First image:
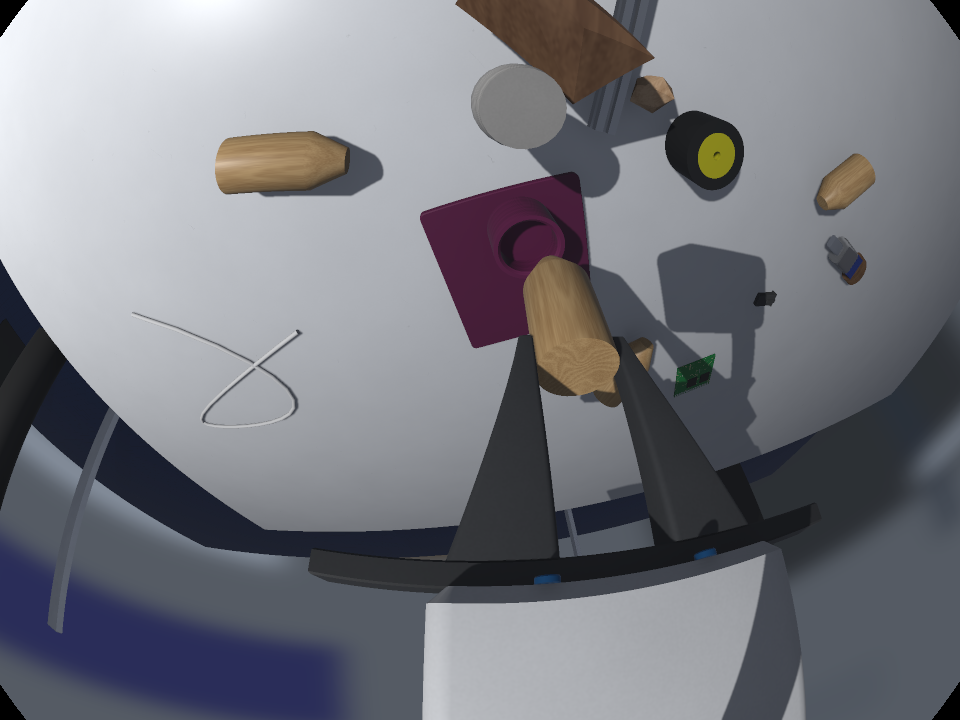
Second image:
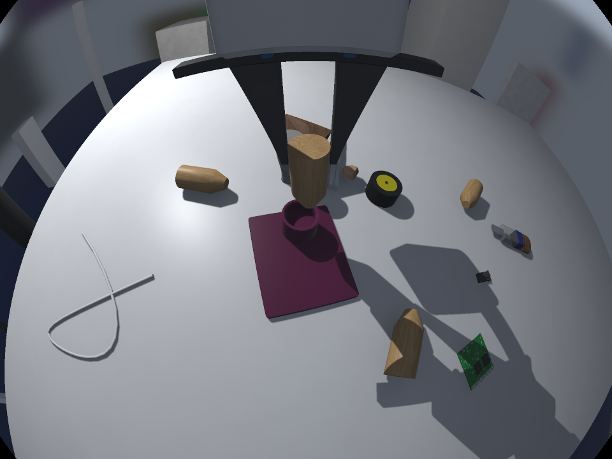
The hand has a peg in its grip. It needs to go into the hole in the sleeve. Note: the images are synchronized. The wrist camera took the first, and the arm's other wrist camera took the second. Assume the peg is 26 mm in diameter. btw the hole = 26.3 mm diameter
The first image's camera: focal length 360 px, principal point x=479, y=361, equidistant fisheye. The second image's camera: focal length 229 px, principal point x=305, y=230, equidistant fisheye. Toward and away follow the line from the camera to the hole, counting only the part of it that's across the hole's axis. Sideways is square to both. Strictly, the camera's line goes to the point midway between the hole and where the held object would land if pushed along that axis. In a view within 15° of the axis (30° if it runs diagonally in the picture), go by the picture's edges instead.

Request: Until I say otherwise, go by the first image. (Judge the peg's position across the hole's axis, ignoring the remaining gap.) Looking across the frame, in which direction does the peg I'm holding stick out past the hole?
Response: To the right.
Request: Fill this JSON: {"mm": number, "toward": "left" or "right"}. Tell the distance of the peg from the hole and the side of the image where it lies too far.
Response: {"mm": 5, "toward": "right"}
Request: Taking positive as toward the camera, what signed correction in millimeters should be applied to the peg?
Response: +2 mm
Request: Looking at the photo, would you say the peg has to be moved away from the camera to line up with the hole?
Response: No
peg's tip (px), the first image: x=550, y=267
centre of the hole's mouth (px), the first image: x=529, y=248
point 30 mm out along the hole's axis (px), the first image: x=547, y=287
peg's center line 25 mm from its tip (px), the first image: x=561, y=304
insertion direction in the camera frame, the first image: [-0.11, -0.73, 0.68]
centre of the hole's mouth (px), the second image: x=301, y=213
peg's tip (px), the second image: x=309, y=202
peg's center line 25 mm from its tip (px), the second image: x=309, y=180
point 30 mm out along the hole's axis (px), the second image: x=304, y=190
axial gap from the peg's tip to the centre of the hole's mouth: 16 mm
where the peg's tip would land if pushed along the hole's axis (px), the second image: x=307, y=214
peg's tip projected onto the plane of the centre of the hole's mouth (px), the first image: x=541, y=248
